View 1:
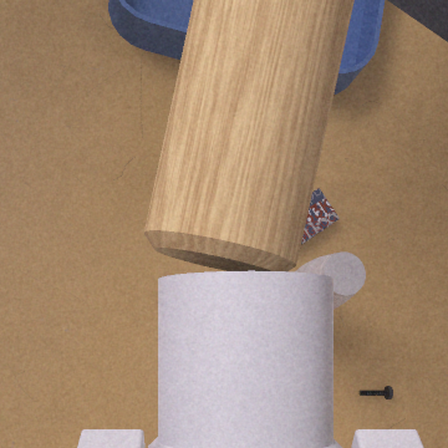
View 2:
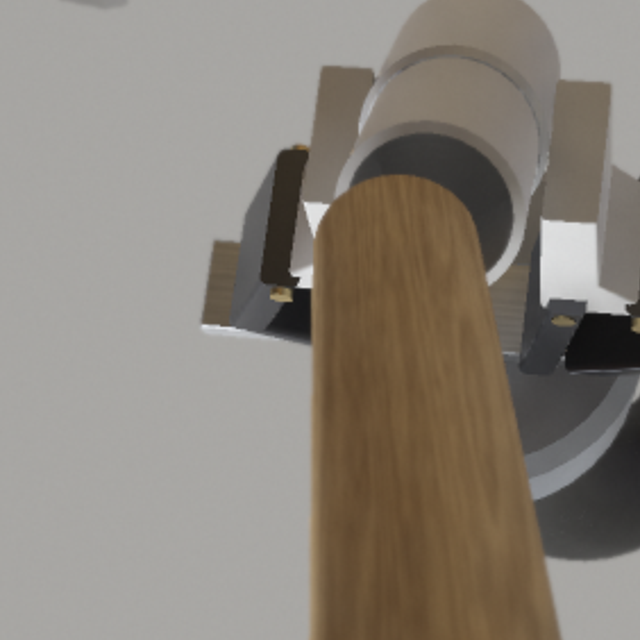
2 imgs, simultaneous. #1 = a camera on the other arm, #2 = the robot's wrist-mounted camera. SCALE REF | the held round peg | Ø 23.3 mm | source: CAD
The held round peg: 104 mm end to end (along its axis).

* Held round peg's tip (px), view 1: [217, 263]
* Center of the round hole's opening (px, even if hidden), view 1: [244, 280]
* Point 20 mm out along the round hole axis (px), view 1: [244, 152]
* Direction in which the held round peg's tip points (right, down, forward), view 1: [-0.21, 0.98, 0.02]
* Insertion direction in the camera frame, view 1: [0.00, 1.00, -0.01]
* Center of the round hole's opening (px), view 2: [429, 215]
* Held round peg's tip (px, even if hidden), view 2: [395, 246]
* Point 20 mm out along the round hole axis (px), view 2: [406, 284]
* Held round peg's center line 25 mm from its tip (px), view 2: [404, 342]
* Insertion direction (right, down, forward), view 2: [0.16, -0.63, 0.76]
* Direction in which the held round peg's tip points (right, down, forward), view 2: [-0.05, -0.66, 0.75]
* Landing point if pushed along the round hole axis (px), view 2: [397, 239]
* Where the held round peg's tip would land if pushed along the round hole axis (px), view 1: [217, 277]
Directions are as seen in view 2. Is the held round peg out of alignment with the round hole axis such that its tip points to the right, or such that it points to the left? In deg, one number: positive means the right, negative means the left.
-12
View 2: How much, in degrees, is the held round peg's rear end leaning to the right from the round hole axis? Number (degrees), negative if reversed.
12
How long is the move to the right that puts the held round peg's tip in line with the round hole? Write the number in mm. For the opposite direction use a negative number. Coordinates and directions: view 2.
3.1
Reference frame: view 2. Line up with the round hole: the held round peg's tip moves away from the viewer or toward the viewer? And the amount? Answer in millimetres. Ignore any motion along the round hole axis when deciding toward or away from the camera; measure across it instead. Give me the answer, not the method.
5.0 mm toward
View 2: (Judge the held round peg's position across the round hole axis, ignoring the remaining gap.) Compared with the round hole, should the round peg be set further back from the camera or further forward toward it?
Further forward
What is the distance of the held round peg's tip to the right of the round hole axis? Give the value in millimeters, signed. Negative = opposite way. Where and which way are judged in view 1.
-4.2
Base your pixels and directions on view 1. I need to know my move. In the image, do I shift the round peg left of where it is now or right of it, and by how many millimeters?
Right of it, 4.2 mm
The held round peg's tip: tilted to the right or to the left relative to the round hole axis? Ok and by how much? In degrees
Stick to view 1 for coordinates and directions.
12 degrees left
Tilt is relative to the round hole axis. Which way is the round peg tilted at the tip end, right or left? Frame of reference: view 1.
Left
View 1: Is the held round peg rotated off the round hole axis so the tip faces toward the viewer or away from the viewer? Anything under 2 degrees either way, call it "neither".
neither
